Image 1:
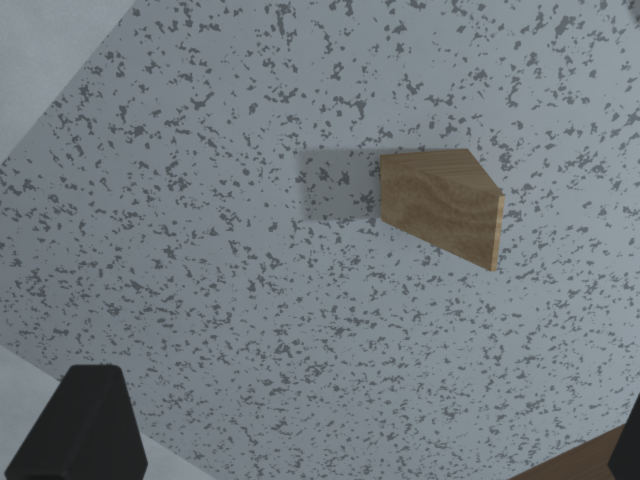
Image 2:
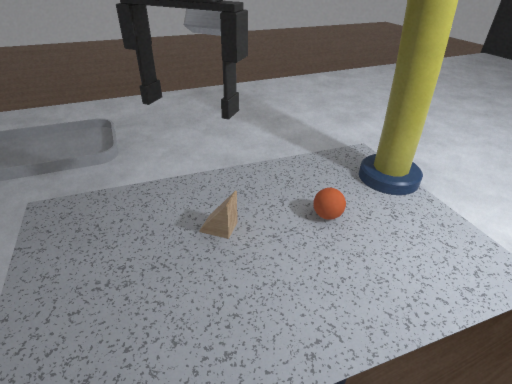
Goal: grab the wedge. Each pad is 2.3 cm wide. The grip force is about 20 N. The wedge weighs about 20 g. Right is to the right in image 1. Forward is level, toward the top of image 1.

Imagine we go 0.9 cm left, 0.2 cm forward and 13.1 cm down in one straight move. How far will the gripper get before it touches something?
About 10.4 cm
